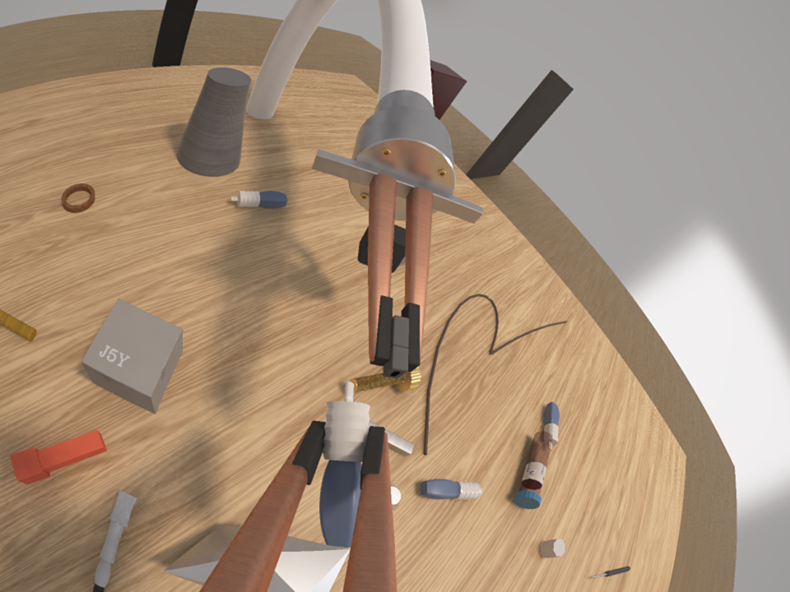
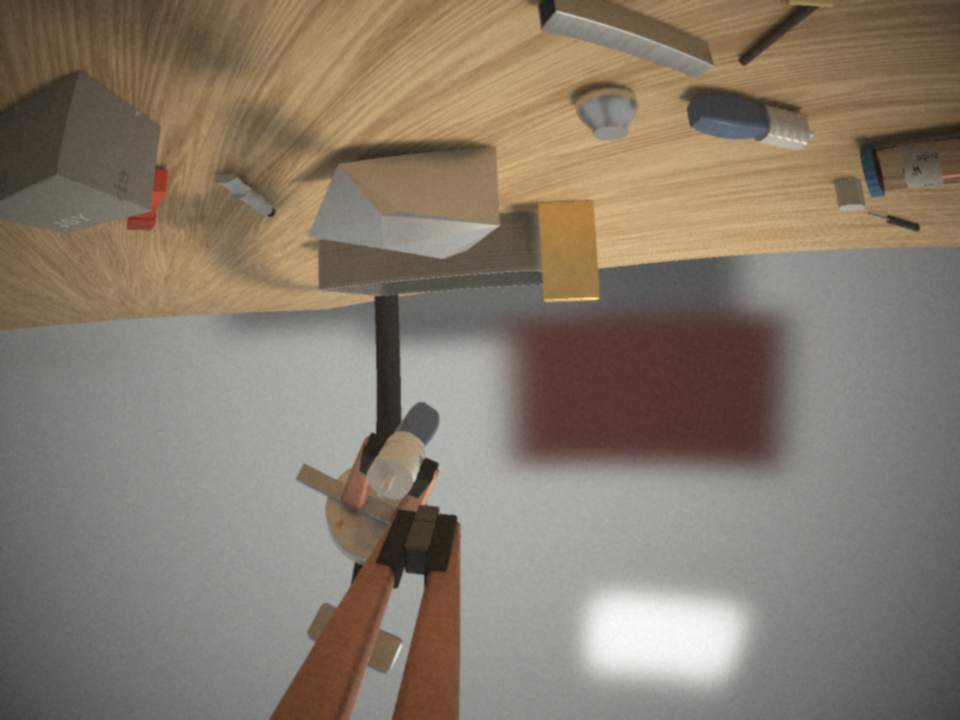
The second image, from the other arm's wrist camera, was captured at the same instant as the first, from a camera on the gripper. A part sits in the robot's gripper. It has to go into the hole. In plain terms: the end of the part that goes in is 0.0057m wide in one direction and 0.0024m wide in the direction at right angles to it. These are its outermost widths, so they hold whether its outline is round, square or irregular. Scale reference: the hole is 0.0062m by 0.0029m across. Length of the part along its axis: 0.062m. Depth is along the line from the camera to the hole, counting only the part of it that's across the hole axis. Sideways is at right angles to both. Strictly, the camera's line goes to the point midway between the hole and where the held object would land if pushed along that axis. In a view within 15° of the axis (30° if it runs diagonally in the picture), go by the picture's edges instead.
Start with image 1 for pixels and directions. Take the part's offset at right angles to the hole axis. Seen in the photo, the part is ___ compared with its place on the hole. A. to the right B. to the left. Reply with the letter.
B

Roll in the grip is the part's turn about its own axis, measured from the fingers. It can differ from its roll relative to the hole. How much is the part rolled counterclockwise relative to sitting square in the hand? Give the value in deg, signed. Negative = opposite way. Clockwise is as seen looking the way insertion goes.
9

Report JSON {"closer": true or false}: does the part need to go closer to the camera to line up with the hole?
{"closer": false}

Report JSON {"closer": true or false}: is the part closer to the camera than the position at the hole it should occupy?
{"closer": true}

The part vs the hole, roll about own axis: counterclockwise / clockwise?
Counterclockwise

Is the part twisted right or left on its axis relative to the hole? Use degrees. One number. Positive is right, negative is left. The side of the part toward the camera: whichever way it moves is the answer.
-32

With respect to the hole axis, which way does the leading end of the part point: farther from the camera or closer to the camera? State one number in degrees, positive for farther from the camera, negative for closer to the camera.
-8

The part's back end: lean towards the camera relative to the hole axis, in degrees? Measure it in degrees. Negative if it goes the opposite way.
-8
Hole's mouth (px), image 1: x=395, y=373
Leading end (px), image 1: x=349, y=383
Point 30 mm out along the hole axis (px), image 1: x=392, y=448
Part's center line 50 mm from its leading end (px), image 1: x=343, y=512
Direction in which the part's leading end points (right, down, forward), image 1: [0.03, -0.90, 0.43]
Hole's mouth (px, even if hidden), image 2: x=429, y=518
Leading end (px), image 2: x=382, y=492
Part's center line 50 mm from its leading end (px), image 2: x=417, y=427
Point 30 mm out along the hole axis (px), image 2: x=440, y=478
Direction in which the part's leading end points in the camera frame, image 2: [-0.12, 0.31, -0.94]
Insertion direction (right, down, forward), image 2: [-0.05, 0.19, -0.98]
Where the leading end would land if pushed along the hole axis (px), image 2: x=378, y=500
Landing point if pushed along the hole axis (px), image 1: x=350, y=370
